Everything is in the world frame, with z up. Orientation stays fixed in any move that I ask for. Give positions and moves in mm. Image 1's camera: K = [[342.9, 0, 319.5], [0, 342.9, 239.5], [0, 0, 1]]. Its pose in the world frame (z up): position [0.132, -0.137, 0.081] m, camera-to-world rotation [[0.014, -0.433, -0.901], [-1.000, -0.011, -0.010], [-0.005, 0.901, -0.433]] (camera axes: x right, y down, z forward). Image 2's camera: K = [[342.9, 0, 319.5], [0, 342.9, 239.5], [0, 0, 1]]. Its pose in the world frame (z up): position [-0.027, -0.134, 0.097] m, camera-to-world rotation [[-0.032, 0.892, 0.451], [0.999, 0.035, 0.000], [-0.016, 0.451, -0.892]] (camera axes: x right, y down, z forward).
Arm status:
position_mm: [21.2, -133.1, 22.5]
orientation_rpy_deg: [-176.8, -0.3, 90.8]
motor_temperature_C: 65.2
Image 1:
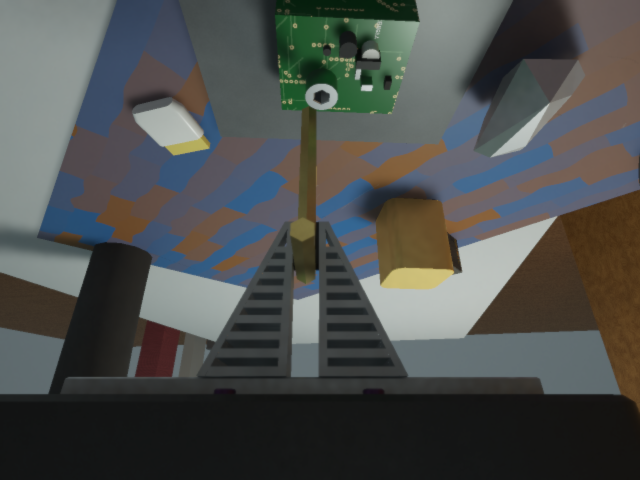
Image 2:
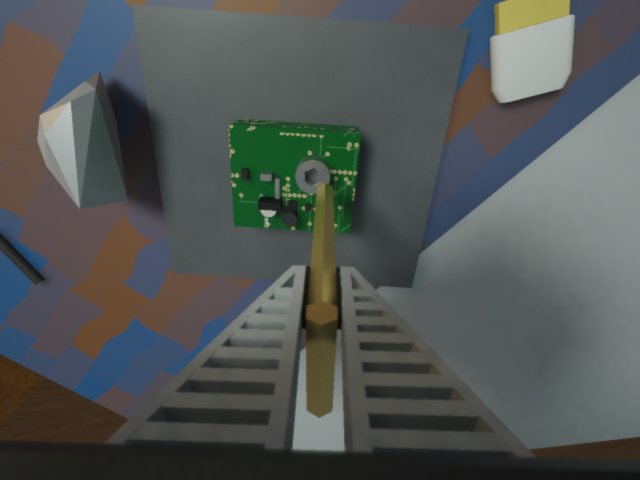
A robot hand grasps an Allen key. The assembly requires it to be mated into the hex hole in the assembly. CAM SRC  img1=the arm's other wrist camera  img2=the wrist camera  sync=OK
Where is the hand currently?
[21.2, -133.1, 22.5]

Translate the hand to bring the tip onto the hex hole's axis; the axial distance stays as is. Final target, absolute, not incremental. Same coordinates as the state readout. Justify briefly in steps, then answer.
Now at [21.2, -133.1, 22.5]
Move by [-2.0, -5.4, 0.0]
x: 21.2 - 2.0 = 19.2
y: -133.1 - 5.4 = -138.5
z: 22.5 + 0.0 = 22.5
Final answer: [19.2, -138.5, 22.5]

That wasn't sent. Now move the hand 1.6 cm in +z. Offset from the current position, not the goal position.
[0.0, 0.0, 16.0]
